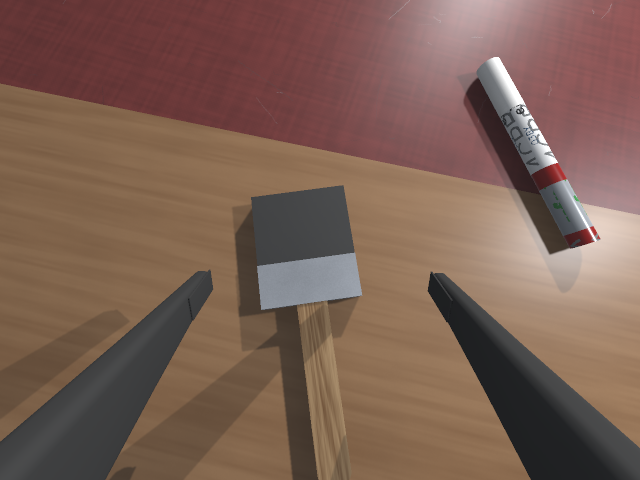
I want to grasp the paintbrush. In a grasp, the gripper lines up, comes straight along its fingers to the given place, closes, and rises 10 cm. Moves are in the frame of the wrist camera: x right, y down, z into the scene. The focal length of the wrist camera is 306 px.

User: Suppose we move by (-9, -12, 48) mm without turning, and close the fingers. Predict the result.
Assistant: It's held firmly, and lifts cleanly.

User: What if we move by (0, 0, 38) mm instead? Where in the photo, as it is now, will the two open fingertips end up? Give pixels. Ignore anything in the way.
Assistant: (234, 271) and (406, 272)

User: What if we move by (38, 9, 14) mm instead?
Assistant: (295, 293) and (493, 295)

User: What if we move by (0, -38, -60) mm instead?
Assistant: (136, 171) and (505, 173)
